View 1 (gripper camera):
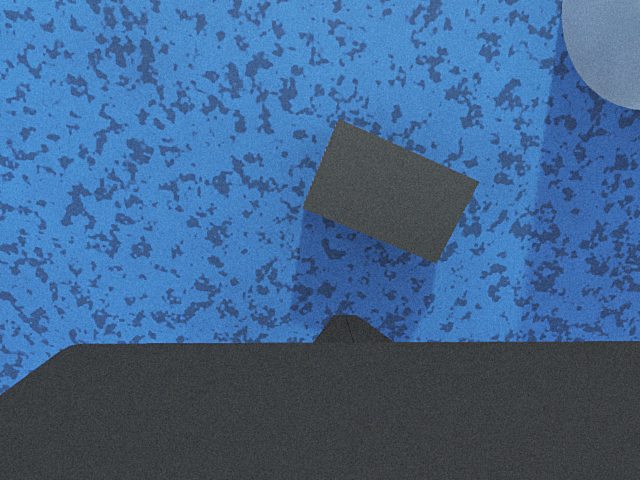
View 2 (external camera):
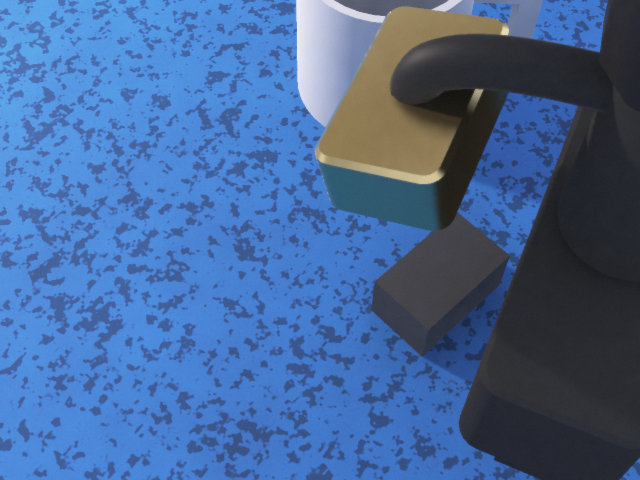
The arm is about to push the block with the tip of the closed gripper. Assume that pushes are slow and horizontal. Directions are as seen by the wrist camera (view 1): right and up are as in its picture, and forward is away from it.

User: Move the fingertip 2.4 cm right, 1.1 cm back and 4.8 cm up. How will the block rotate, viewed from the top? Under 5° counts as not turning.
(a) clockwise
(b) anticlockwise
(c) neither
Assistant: b

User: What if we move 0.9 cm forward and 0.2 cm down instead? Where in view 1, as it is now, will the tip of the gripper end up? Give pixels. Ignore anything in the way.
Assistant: (342, 327)

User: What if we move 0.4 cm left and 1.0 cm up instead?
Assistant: (334, 301)

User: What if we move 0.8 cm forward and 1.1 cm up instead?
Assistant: (342, 296)
